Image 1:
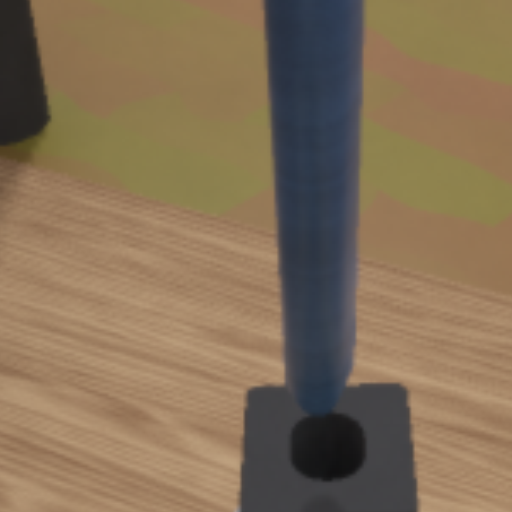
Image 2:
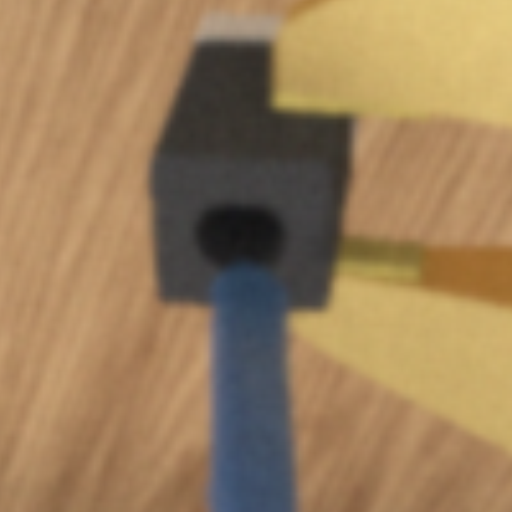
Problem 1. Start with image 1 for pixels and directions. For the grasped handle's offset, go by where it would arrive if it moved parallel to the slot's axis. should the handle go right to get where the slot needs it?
yes
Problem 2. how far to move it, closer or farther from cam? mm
farther, 2.1 mm
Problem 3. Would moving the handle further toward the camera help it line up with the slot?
No
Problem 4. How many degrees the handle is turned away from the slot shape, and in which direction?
18.8° clockwise
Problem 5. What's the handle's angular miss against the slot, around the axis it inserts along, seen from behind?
18.8 degrees clockwise
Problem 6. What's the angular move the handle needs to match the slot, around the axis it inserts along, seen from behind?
18.8 degrees counterclockwise
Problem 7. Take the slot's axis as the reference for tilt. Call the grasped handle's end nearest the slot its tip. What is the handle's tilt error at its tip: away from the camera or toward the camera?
The tip is off by 7.7° away from the camera.
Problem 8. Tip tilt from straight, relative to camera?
7.7° away from the camera.
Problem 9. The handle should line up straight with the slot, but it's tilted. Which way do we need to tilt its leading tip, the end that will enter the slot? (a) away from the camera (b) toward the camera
b
